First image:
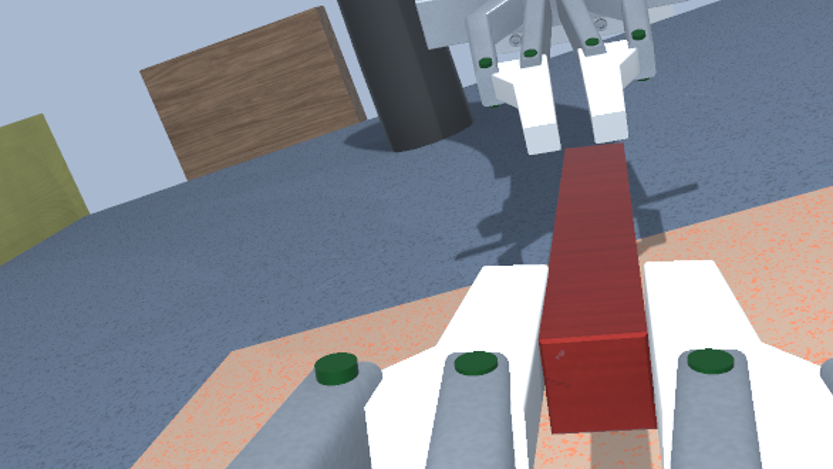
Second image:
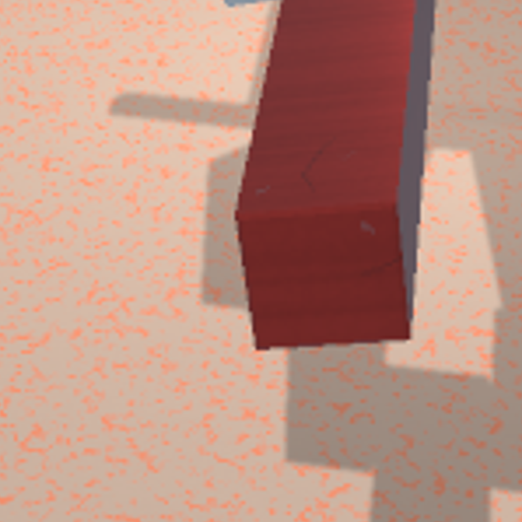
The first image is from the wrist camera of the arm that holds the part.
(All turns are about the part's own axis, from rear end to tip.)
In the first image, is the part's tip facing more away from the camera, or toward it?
away
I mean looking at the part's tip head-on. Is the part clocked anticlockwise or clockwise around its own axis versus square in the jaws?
clockwise
